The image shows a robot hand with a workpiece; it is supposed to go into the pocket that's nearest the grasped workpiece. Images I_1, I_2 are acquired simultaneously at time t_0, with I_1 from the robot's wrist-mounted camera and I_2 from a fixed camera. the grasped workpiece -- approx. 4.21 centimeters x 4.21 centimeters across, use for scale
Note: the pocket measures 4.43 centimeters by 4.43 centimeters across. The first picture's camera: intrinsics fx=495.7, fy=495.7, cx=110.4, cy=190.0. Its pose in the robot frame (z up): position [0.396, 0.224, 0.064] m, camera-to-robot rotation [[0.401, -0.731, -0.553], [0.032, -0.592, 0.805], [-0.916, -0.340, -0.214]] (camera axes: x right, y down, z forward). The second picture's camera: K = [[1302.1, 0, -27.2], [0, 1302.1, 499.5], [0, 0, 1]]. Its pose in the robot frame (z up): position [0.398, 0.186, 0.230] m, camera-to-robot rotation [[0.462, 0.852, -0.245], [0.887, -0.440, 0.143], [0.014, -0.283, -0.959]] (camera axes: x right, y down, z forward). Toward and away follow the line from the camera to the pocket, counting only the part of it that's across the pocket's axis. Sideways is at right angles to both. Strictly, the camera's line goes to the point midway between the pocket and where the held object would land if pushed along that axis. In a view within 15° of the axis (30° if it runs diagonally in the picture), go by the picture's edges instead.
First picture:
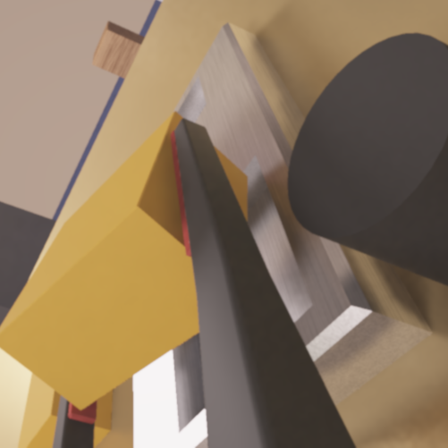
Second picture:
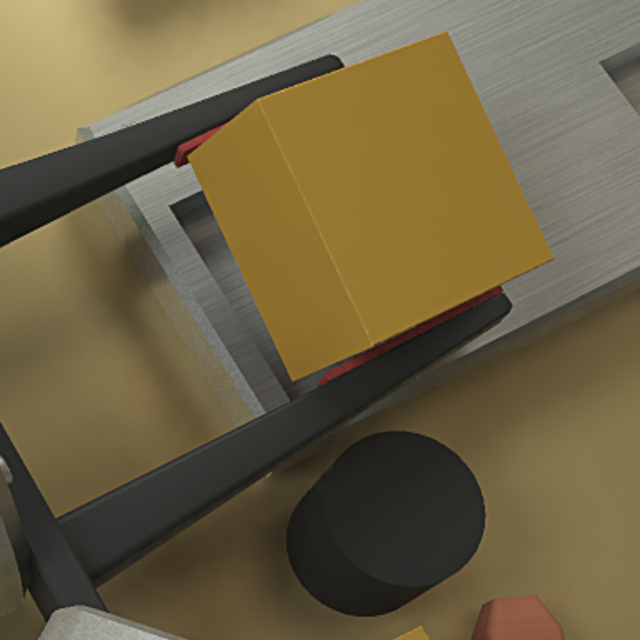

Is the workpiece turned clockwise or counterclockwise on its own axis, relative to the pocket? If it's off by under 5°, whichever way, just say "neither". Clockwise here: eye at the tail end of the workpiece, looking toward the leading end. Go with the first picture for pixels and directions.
neither

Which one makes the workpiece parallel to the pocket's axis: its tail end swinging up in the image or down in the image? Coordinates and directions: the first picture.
down

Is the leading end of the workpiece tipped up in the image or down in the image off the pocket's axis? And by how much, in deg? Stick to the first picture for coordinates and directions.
down, 20.4°

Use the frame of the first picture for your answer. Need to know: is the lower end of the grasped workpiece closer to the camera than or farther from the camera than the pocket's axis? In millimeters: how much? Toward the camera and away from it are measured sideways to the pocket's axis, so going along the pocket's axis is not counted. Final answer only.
closer, 3.3 mm

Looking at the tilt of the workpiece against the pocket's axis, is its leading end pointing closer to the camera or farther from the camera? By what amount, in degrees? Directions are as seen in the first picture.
closer, 1.2°

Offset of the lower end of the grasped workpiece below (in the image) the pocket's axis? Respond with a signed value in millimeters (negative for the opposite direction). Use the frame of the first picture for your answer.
+2.9

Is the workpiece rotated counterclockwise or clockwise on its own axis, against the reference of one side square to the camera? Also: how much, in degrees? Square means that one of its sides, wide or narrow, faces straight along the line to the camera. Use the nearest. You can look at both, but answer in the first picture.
clockwise, 34.3°
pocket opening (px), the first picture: (219, 287)
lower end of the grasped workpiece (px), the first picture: (171, 285)
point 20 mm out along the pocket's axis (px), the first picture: (136, 258)
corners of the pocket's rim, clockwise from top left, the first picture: (255, 154), (312, 305), (178, 434), (166, 277)
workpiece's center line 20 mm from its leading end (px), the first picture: (97, 223)
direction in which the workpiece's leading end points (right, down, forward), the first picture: [0.75, 0.64, 0.14]
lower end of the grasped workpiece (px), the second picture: (329, 230)
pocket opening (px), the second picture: (331, 252)
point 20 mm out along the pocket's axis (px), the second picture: (364, 197)
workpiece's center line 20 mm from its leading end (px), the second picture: (403, 186)
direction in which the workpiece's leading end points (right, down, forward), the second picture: [-0.35, 0.16, 0.92]
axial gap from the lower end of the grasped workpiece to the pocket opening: 12.1 mm
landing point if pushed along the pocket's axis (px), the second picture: (311, 262)
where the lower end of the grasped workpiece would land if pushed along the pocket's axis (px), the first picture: (222, 302)

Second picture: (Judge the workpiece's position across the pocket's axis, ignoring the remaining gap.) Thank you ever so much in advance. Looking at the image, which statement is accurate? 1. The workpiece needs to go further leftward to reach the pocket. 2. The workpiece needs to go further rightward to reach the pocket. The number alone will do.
2
